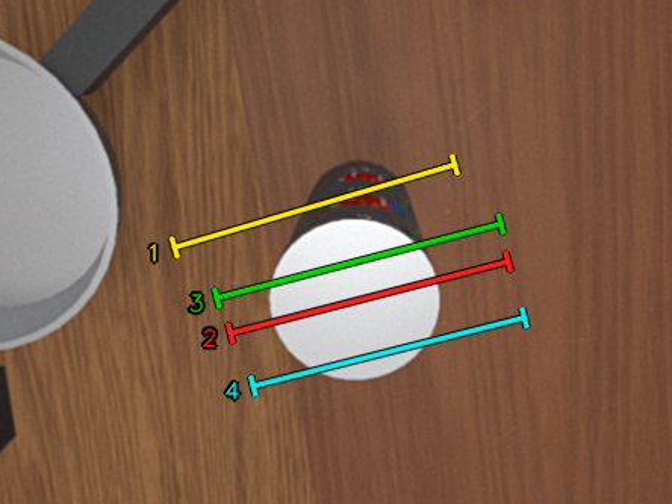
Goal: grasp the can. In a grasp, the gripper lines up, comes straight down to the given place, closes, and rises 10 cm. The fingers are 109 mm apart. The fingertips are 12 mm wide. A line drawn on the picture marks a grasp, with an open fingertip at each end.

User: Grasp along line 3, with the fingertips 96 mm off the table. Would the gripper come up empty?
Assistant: No.
